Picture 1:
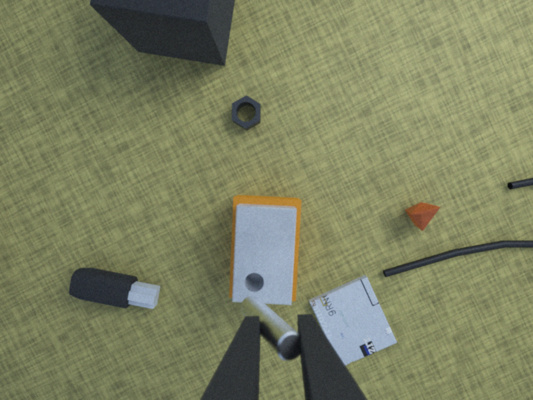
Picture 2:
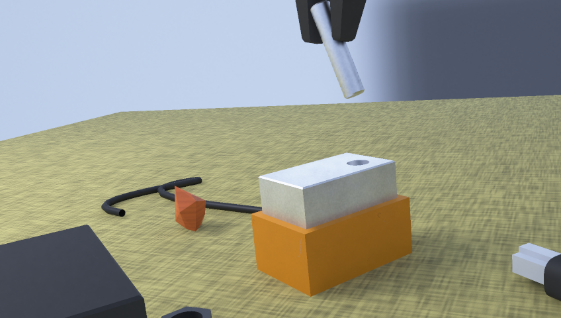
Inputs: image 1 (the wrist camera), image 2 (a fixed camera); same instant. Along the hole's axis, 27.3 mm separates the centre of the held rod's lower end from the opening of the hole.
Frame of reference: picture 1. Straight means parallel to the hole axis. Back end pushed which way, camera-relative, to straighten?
Away from the camera.
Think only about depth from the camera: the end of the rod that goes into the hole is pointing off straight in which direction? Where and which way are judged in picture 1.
Away from the camera
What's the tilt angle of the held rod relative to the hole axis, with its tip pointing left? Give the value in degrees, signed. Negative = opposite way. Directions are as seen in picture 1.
20
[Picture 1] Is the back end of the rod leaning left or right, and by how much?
Right, 20°
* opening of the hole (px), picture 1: [254, 282]
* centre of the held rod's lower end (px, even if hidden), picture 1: [250, 305]
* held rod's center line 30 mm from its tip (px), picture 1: [279, 335]
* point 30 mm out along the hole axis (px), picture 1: [250, 306]
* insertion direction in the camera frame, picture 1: [0.02, -0.06, 1.00]
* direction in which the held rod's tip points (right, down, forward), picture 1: [-0.35, 0.00, 0.94]
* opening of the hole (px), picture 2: [358, 162]
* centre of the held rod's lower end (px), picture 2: [355, 95]
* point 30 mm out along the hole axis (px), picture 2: [352, 88]
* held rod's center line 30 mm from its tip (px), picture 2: [327, 25]
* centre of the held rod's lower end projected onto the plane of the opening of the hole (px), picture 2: [359, 162]
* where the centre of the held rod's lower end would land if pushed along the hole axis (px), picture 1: [254, 284]
